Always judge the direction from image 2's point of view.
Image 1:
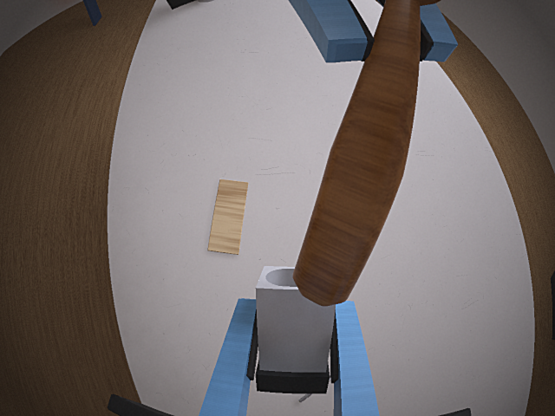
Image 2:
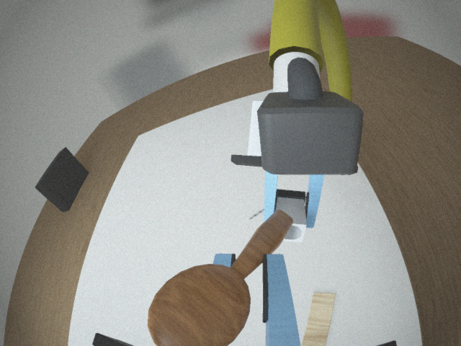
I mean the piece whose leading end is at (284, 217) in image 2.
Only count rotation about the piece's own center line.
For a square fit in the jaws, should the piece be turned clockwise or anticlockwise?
Anticlockwise

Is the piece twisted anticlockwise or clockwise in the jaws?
Clockwise
